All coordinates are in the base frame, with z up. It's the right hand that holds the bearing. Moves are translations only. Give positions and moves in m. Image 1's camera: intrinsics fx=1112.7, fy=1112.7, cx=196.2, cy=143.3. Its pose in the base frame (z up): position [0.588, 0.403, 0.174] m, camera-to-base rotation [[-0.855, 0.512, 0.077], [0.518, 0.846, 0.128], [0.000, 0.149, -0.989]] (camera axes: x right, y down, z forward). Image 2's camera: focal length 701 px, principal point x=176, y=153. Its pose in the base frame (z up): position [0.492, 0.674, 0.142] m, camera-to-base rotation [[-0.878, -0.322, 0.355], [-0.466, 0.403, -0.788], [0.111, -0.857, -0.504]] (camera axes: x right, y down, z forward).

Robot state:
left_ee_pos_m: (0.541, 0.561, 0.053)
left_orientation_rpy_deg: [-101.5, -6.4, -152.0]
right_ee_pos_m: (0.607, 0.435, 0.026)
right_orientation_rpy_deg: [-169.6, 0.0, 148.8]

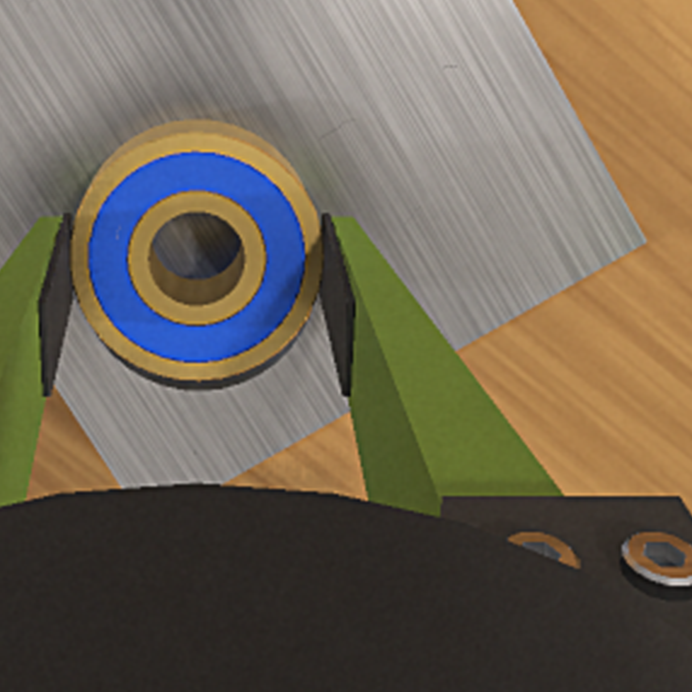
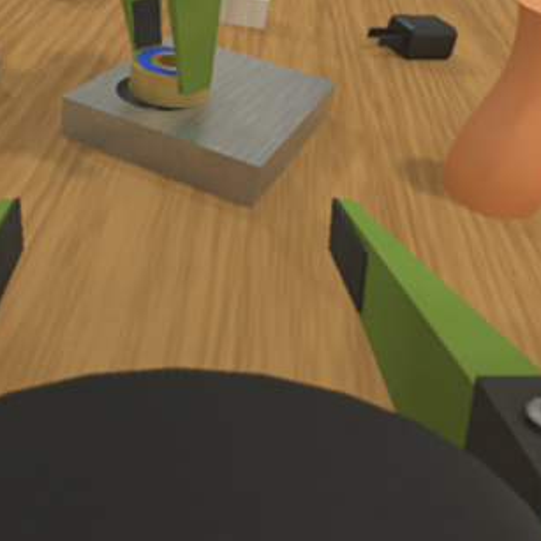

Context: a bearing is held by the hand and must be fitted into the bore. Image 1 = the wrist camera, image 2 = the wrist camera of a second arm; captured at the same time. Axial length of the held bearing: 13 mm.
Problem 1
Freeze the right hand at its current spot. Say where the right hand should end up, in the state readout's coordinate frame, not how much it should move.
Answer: (0.607, 0.435, 0.026)
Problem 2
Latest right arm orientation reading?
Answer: [-169.6, 0.0, 148.8]
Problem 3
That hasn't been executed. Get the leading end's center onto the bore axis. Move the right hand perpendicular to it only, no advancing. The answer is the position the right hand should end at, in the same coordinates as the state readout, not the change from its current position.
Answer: (0.610, 0.440, 0.026)
